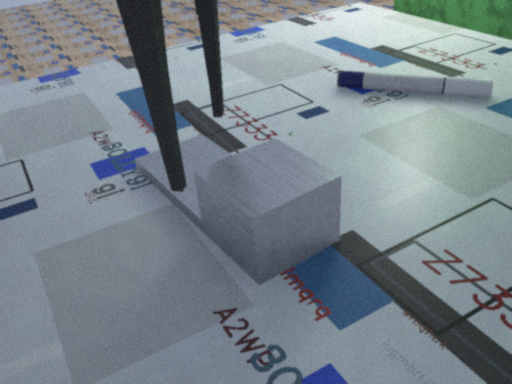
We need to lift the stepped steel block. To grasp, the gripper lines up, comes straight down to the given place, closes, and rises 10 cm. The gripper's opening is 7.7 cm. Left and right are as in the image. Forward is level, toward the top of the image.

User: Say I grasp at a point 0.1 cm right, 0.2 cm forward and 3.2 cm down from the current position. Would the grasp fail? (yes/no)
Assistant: yes
